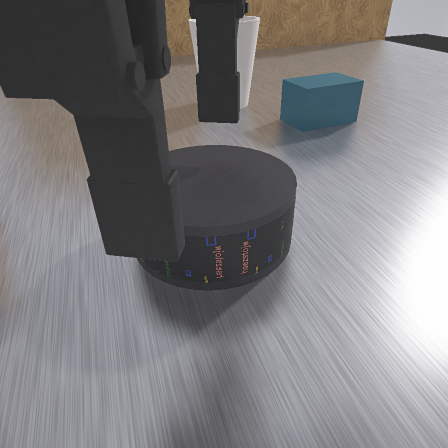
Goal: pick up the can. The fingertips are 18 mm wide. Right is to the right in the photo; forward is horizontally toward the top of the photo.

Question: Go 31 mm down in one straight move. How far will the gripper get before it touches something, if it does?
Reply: About 19 mm
